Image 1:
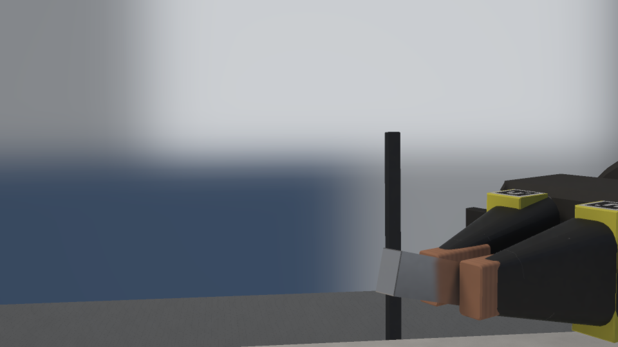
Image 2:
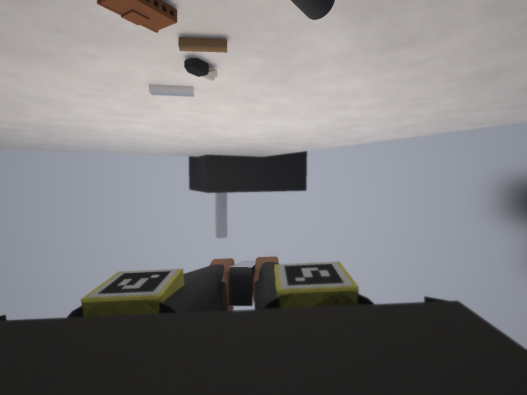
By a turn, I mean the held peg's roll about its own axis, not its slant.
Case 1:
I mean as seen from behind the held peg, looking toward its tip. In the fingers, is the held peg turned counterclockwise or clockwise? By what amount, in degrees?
Clockwise, 3.0°
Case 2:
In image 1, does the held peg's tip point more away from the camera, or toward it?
Toward
